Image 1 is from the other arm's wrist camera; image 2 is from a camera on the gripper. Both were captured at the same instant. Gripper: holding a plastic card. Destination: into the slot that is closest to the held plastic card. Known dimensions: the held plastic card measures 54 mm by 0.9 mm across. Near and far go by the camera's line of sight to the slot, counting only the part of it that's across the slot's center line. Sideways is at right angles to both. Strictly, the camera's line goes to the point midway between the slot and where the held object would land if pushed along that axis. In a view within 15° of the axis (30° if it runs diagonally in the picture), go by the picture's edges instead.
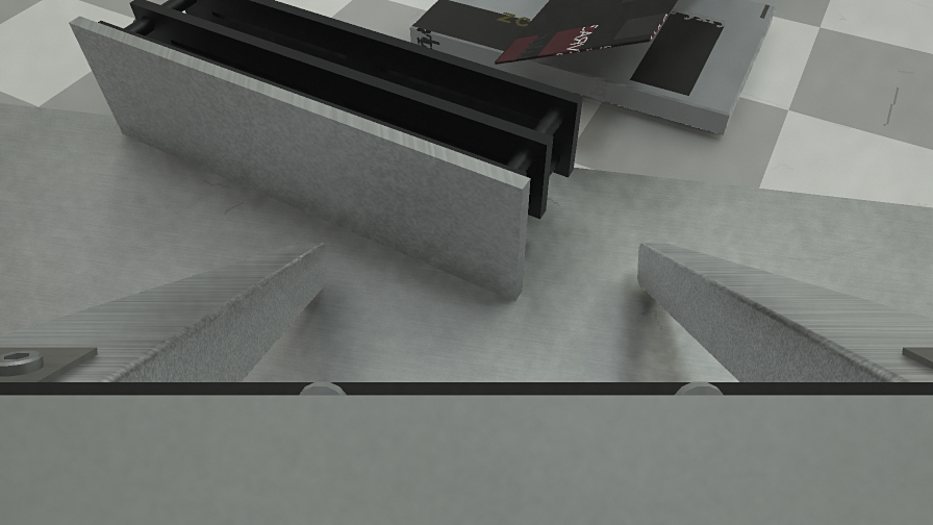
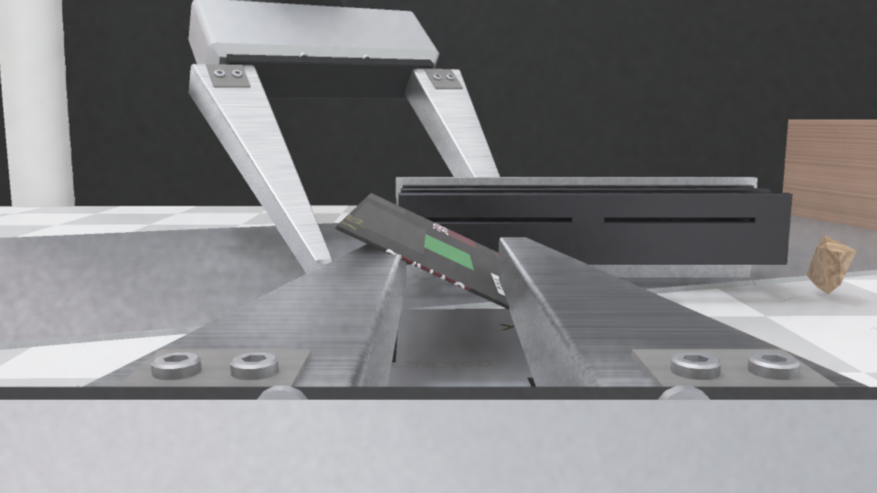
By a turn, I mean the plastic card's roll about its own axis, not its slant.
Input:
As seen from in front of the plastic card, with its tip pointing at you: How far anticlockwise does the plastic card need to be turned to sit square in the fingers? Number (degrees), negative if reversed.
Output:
-25
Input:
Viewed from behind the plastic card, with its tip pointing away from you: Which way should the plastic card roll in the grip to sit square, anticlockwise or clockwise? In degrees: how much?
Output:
Anticlockwise, 25°
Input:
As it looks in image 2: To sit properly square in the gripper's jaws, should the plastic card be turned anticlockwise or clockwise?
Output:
Anticlockwise
